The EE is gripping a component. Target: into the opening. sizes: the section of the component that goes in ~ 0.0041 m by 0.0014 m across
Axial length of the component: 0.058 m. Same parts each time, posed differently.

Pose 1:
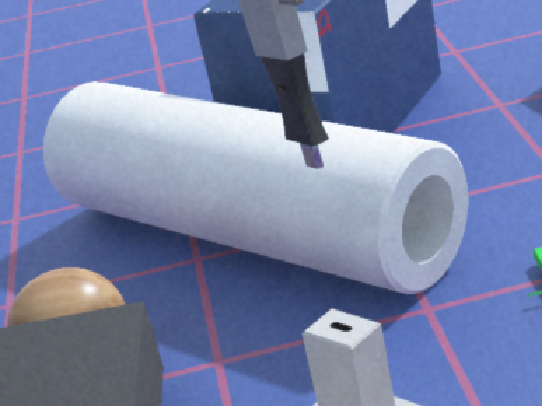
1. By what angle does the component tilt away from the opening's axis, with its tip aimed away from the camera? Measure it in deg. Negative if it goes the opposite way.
-6
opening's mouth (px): (340, 326)
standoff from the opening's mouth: 29.9 mm

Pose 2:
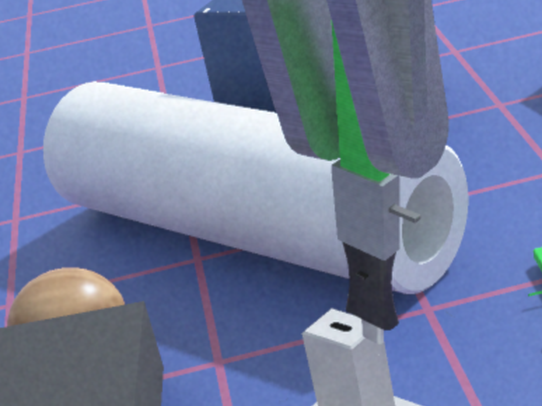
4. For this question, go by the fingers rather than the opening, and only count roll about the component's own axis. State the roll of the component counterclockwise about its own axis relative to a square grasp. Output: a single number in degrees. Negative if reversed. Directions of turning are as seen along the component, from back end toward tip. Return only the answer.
0
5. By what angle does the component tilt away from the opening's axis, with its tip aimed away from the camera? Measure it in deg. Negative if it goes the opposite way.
6
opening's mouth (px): (340, 326)
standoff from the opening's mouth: 3.0 mm

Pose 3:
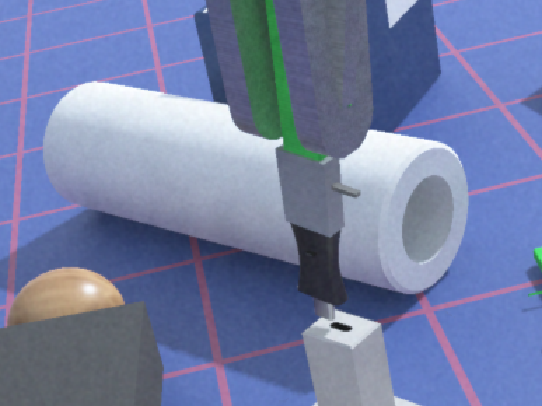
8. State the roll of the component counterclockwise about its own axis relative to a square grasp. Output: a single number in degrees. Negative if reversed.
0
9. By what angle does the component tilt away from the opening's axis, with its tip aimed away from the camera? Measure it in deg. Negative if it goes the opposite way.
4
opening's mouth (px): (340, 326)
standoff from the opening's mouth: 1.6 mm

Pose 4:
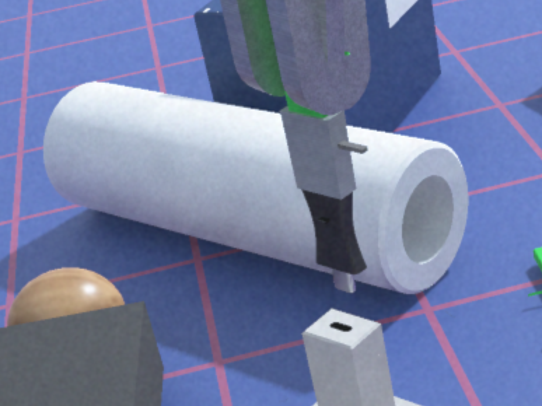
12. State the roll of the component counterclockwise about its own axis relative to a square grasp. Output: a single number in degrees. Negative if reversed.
12
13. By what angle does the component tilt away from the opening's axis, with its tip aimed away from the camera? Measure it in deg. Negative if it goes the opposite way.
0
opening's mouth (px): (340, 326)
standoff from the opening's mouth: 8.6 mm

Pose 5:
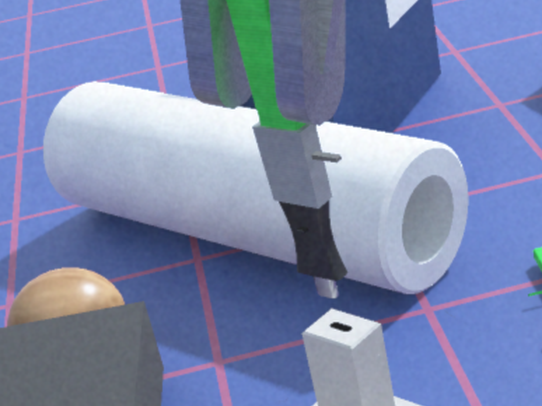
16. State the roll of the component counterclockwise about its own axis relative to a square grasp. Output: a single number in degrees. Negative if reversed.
-8
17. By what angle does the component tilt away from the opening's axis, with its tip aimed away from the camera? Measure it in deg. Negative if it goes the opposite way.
0
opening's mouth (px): (340, 326)
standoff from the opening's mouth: 6.0 mm

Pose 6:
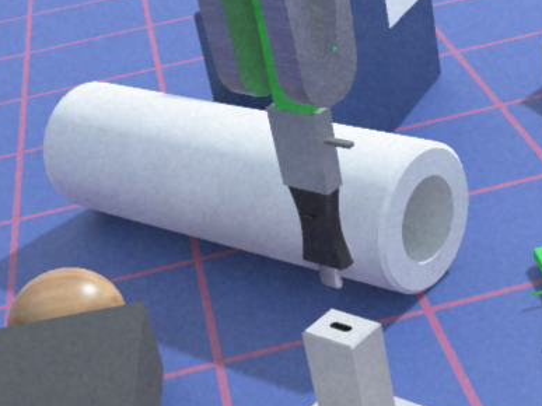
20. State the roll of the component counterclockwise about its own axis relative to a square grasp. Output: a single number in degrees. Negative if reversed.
0
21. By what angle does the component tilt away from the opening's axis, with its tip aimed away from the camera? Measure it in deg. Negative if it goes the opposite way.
0
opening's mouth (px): (340, 326)
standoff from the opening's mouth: 8.7 mm

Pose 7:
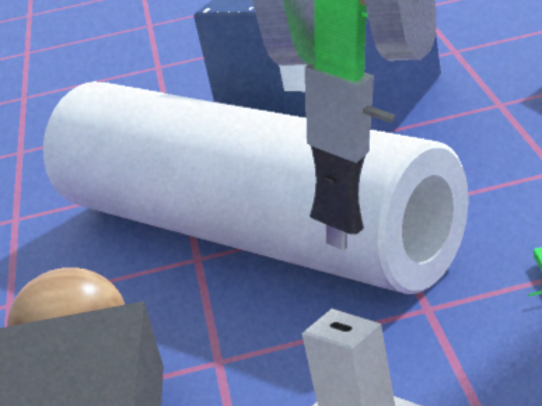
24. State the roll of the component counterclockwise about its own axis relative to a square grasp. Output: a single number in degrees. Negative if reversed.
-11
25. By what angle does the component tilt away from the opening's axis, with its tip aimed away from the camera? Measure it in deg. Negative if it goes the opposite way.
8
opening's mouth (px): (340, 326)
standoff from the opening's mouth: 14.7 mm

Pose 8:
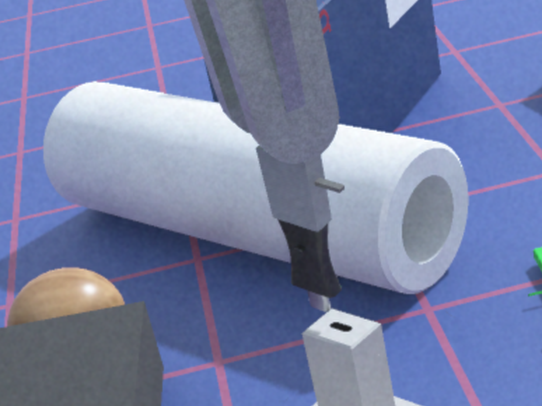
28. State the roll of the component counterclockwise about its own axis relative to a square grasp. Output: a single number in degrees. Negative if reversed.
29
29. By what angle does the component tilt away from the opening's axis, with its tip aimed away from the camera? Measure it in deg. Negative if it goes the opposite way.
7
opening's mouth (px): (340, 326)
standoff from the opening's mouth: 2.9 mm
